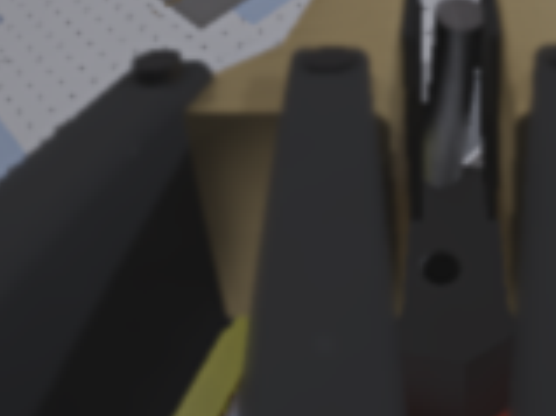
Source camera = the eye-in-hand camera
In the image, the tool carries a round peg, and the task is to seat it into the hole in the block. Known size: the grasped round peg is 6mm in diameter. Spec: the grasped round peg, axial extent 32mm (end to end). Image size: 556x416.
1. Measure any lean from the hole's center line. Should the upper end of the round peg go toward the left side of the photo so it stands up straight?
Yes
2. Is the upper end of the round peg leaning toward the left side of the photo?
No
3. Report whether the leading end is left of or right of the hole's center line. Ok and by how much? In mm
Right, 0.3 mm
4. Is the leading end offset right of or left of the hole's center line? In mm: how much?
Right, 0.3 mm
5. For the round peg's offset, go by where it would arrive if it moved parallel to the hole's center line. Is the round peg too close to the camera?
Yes.
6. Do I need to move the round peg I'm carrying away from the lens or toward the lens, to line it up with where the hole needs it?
I need to move it away from the lens.
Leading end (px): (439, 183)
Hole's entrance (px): (440, 267)
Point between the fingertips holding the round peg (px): (451, 49)
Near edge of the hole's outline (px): (441, 283)
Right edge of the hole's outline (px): (459, 266)
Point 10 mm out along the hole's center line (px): (439, 235)
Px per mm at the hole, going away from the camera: 5.0
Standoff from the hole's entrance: 26.1 mm
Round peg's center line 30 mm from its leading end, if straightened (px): (433, 26)
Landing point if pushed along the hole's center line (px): (443, 274)
